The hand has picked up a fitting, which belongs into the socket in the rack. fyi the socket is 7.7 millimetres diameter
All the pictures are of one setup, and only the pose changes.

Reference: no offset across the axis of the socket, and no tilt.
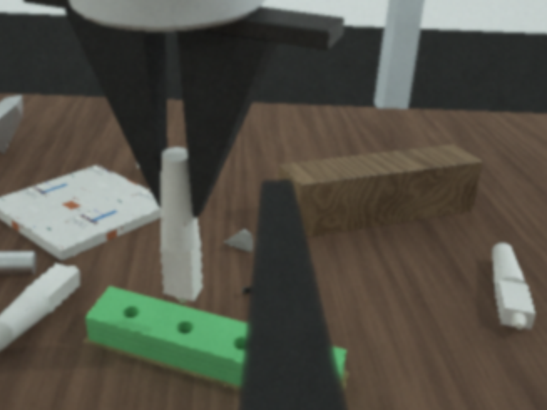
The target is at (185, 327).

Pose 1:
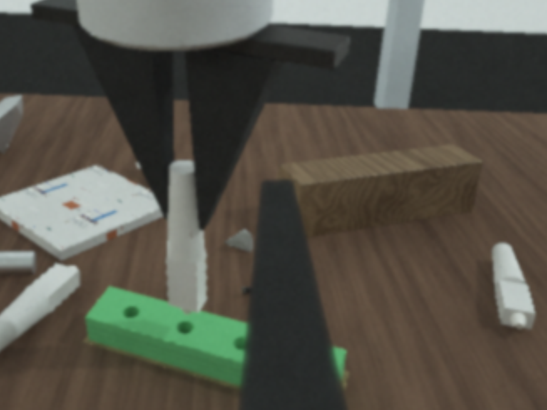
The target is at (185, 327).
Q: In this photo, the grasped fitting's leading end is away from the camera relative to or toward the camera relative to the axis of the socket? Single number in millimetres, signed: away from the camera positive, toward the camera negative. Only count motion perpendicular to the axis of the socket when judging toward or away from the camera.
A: -1
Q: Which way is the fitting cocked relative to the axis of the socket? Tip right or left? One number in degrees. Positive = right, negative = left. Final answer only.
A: -1

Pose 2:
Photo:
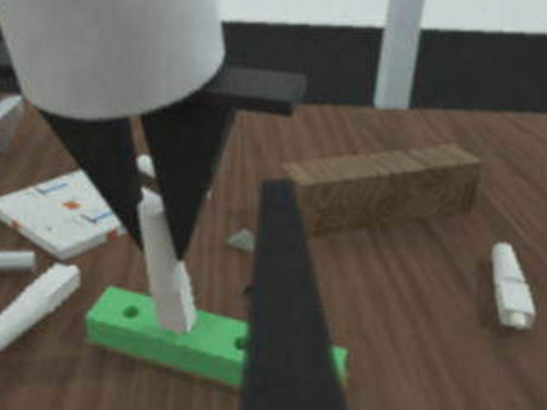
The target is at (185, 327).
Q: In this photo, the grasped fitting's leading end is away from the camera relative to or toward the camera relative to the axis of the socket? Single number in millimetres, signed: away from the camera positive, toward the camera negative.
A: -3
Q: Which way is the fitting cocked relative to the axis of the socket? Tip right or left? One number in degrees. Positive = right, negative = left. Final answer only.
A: 6

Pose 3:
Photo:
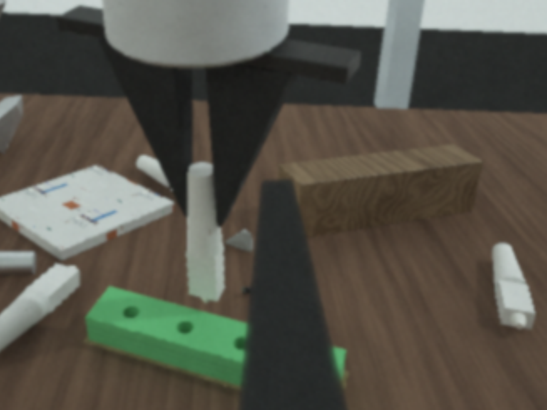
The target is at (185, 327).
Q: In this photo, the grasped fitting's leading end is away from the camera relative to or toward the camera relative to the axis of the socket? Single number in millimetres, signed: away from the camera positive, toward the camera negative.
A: 15
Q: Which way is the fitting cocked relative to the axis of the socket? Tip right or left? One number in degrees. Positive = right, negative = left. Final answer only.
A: 1

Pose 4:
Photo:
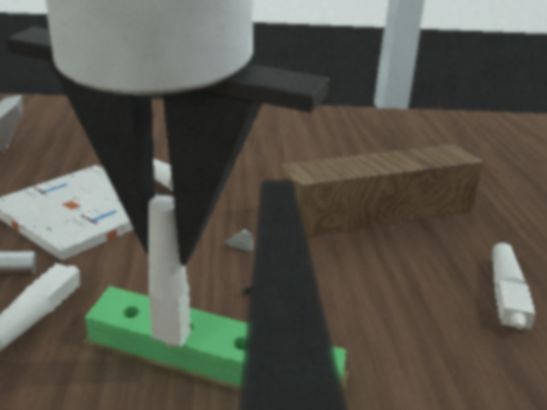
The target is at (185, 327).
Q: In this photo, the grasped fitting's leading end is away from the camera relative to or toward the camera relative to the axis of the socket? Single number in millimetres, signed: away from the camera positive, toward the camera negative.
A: -9
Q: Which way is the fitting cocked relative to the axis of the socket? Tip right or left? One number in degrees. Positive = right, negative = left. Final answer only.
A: 0

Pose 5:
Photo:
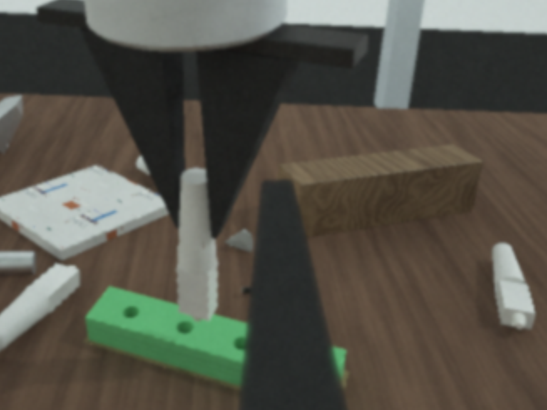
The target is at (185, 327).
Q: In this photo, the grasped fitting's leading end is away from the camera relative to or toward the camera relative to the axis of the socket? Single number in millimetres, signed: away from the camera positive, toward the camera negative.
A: -7
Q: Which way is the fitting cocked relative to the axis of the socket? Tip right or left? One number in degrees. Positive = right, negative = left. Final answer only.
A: -1

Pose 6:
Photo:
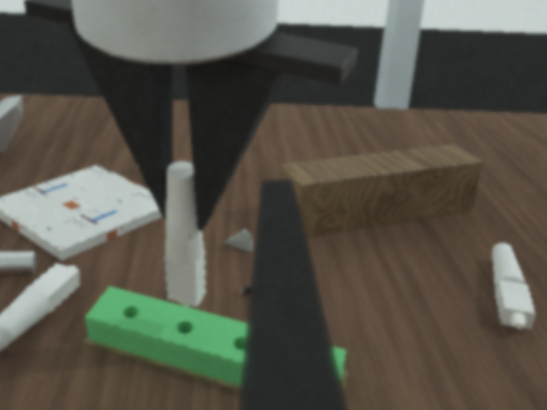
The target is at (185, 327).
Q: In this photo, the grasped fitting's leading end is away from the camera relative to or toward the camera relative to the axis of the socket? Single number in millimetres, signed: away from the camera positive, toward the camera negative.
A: 2
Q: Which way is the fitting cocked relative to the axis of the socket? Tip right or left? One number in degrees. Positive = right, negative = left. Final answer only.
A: 0

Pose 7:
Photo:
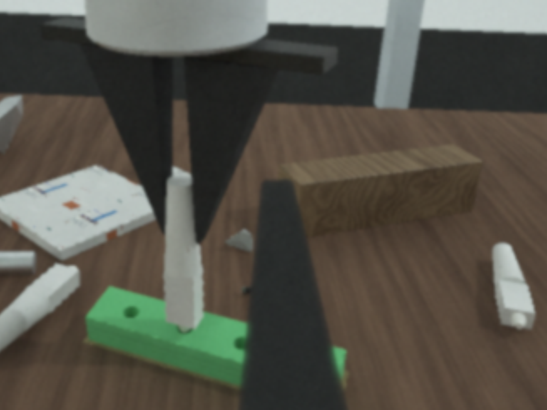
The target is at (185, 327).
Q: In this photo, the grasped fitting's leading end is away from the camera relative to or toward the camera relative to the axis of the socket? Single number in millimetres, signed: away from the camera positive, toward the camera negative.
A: -2
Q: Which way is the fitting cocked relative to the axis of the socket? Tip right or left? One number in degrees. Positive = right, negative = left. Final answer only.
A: -1
